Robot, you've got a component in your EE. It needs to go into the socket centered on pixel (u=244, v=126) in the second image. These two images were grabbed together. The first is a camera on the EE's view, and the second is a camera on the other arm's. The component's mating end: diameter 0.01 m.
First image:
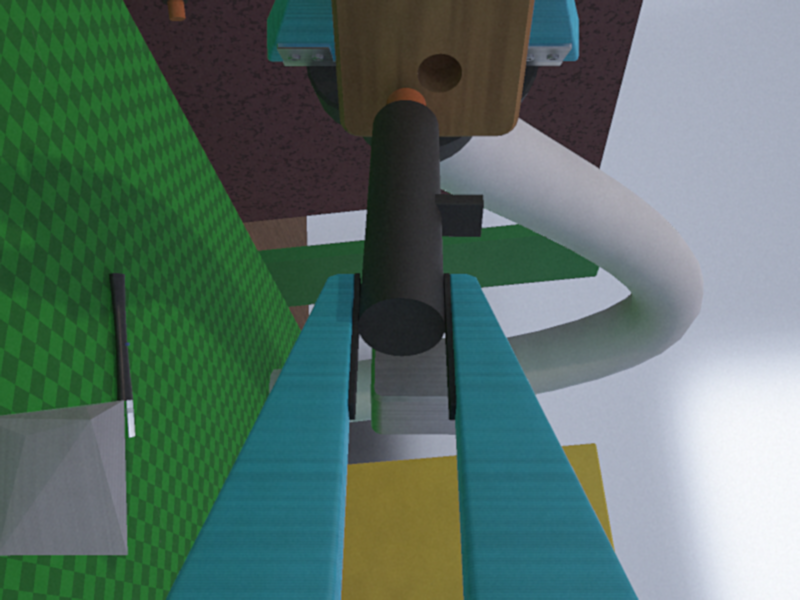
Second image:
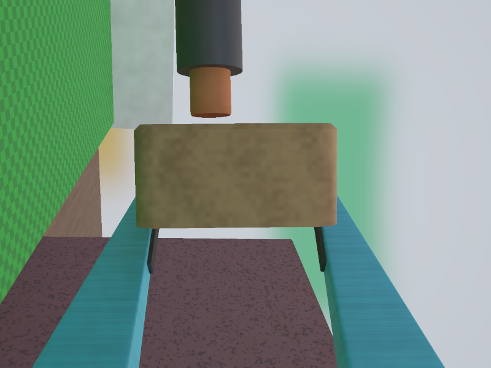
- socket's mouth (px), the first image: (439, 73)
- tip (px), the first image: (406, 104)
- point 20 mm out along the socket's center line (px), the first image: (442, 123)
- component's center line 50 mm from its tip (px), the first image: (403, 236)
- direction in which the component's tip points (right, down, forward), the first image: [0.02, -0.72, 0.70]
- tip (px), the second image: (211, 115)
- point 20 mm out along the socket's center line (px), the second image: (243, 48)
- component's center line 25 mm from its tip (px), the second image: (208, 12)
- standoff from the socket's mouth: 2.5 mm
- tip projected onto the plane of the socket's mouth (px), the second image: (211, 125)
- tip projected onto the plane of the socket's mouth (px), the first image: (406, 98)
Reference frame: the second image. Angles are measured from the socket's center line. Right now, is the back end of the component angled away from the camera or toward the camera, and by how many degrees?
Away from the camera, 3.5 degrees
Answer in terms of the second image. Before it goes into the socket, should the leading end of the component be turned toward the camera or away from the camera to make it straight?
away
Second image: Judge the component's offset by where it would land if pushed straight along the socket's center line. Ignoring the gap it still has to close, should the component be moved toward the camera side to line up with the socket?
No
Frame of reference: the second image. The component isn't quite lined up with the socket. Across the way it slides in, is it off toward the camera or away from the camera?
toward
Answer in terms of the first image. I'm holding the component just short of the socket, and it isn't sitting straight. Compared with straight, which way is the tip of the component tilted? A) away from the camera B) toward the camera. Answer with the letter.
A
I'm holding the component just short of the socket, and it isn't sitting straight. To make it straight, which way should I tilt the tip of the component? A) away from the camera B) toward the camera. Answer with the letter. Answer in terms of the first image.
B
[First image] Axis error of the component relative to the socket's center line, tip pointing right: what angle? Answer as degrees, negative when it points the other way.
0.7
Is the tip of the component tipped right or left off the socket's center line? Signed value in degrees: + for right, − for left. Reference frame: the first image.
0.7
